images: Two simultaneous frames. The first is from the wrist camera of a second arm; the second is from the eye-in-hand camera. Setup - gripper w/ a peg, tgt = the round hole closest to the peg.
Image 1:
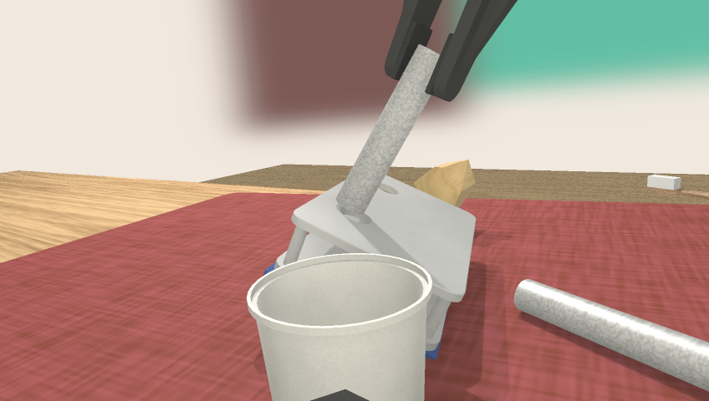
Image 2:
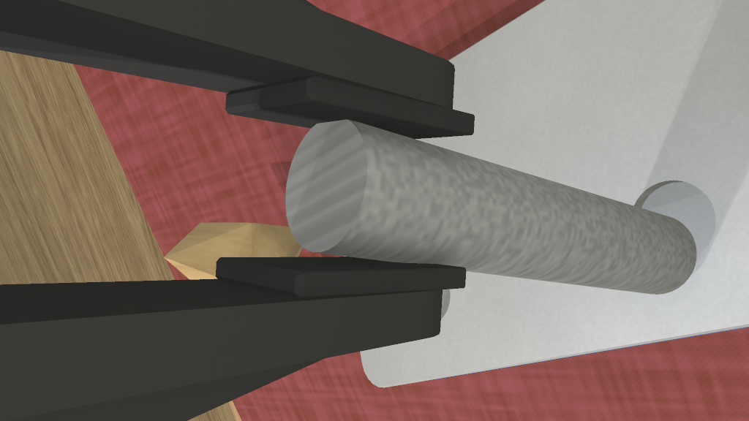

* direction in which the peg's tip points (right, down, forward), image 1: [-0.46, 0.83, 0.30]
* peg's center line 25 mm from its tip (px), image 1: [377, 155]
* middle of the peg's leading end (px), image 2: [655, 254]
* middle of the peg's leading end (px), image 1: [350, 205]
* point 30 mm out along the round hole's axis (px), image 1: [382, 150]
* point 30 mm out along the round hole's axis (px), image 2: [588, 213]

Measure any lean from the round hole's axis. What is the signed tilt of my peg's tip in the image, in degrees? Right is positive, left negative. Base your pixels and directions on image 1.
-6.9°

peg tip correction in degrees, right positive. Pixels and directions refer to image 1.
6.9
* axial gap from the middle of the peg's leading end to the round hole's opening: 2 mm
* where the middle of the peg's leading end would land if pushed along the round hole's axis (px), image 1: [348, 208]
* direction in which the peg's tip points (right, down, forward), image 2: [0.76, 0.15, 0.64]
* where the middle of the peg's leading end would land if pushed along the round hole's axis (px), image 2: [659, 254]

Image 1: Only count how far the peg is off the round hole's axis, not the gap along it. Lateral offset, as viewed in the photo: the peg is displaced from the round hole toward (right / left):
Left

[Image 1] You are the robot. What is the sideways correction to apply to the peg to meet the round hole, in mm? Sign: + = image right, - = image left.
+4 mm

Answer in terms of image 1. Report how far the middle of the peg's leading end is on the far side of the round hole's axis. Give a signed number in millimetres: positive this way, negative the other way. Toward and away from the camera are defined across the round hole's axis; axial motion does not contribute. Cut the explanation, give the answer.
4

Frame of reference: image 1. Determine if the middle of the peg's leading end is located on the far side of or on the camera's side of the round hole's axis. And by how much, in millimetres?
4 mm to the far side
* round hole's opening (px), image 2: [671, 221]
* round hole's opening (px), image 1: [356, 215]
